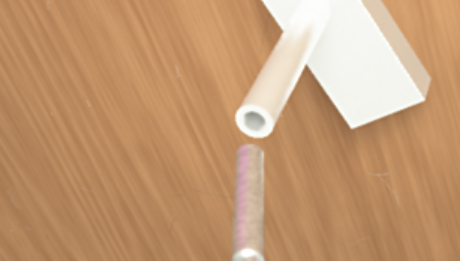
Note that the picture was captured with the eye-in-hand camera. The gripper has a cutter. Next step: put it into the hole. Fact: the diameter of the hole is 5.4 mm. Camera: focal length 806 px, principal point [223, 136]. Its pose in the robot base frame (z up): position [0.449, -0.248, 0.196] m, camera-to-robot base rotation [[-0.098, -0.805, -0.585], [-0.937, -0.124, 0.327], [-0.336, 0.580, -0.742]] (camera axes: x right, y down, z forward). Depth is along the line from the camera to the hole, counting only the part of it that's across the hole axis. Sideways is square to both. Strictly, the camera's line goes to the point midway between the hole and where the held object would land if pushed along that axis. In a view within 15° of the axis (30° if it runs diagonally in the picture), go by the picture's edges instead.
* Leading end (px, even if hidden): [249, 153]
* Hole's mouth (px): [254, 121]
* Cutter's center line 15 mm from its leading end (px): [248, 208]
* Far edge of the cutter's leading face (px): [245, 161]
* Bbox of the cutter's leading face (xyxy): [238, 144, 260, 161]
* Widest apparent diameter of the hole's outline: 25 px
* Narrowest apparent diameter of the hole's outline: 19 px
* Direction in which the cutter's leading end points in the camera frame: [0.04, -0.61, 0.79]
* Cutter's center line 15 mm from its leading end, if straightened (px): [222, 205]
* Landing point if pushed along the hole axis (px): [284, 86]
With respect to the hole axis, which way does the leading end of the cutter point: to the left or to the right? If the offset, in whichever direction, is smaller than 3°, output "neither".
Left
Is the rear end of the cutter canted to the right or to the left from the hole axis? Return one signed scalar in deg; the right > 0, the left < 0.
16
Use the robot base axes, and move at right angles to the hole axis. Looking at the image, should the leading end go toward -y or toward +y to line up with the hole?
+y
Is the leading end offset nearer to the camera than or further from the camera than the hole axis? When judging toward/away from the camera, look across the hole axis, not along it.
Nearer
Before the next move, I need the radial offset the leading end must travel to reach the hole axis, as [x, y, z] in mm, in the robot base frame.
[-10.0, 7.4, 0.0]
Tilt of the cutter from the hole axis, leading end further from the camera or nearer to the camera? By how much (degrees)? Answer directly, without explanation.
6° further
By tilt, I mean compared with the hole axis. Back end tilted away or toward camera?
toward
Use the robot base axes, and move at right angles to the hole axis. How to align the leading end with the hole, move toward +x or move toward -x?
-x
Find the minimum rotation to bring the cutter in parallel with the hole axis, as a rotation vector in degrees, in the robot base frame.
[-18, 2, 0]
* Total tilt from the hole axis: 18°
